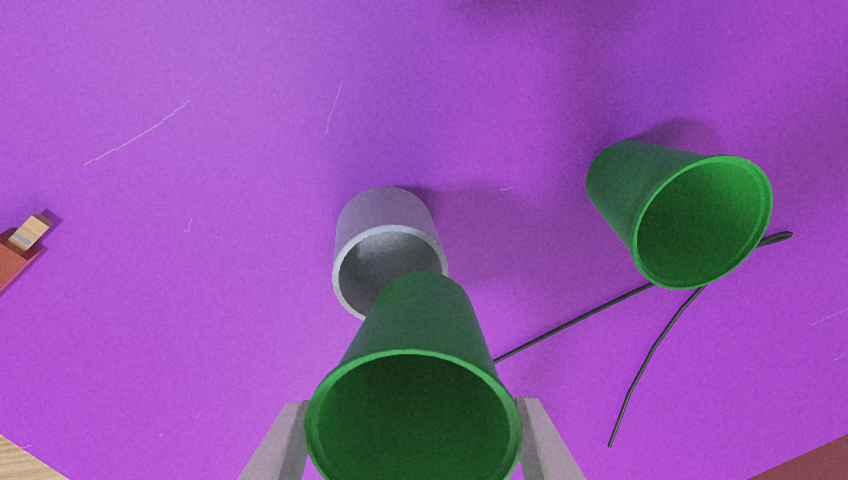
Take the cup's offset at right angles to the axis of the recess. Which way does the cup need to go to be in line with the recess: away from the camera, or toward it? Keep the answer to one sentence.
It needs to go toward the camera.

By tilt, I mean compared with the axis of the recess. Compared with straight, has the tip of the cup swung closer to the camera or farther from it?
farther

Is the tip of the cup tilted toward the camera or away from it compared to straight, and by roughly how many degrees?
Away from the camera, 6°

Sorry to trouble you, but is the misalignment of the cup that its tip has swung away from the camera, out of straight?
Yes

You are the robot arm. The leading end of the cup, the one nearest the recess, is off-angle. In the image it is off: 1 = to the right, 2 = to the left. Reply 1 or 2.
1

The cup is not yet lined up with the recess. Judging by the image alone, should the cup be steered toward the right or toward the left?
Toward the left

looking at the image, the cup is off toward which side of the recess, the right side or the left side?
the right side
